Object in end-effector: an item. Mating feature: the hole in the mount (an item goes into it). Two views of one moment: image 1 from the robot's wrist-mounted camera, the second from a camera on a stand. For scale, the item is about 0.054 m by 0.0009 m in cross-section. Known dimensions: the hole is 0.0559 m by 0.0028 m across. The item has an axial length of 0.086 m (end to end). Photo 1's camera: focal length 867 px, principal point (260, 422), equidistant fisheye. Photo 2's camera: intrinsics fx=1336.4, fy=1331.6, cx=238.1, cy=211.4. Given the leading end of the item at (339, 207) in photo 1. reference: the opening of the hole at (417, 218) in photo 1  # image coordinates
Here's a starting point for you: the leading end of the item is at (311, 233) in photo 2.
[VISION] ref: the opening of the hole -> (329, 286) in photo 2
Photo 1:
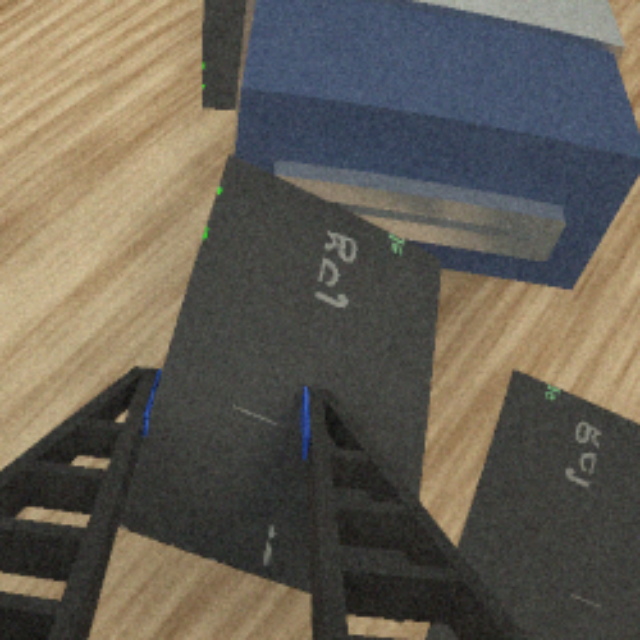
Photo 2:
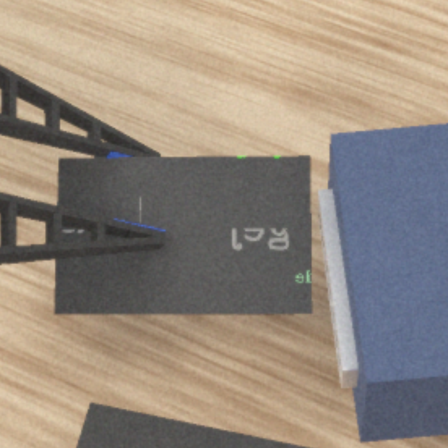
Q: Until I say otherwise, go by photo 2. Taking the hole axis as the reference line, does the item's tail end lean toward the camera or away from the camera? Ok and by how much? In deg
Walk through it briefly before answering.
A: If it were straight, the item would be seen about 86° from end-on
It's seen about 89° from end-on
Its tail end leans 89 - 86 = 3° away from the camera, so its leading end points toward the camera
Answer: Away, 3°
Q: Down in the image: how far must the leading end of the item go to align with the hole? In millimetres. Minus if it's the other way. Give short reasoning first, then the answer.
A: Leading end at (311, 233), hole at (329, 286)
Gap along the axis ≈ 3.8 mm
Pushed straight in, it lands at (322, 232)
Its miss has a component of 53.9 px up in the image
Scale that way ≈ 3.0 px/mm
Offset = 53.9 / 3.0 = 18.0 mm
Answer: 18.0
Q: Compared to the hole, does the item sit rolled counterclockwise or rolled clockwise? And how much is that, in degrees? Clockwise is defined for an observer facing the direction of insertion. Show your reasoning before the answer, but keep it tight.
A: Across its leading end, its midline runs from (310, 159) to (312, 309)
Matched to the hole, that would run from (310, 170) to (312, 301)
So it's rolled about 20° clockwise
Answer: Clockwise, 20°
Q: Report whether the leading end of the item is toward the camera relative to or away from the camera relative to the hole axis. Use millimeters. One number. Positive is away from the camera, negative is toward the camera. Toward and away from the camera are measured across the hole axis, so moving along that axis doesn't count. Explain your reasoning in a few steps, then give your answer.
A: Photo 2: leading end at (311, 233), hole at (329, 286)
Photo 1: leading end at (339, 207), hole at (417, 218)
Let g be the gap along the axis, d the offset away from photo 2's camera, and s the offset downward in photo 2
s ≈ -18.0 mm
In photo 2 it looks 4.3 mm out along the axis: 1.0 g + 0.08 d = 4.3
In photo 1 it looks -16.9 mm across the axis (right is positive): -0.69 d + 0.72 s = -16.9
Solving: g = 3.8 mm, d = 5.7 mm
Answer: 5.7
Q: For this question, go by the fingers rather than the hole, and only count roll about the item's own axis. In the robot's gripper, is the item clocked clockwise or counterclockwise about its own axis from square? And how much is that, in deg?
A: Clockwise, 20°
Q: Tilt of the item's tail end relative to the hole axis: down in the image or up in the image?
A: Up
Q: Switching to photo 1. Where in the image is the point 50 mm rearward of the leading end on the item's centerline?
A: (303, 398)
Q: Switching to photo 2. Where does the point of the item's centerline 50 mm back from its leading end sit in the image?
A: (162, 234)
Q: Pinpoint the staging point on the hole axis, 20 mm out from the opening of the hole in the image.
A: (268, 291)
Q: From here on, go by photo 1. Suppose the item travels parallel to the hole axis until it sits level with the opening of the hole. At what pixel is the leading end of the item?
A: (340, 195)
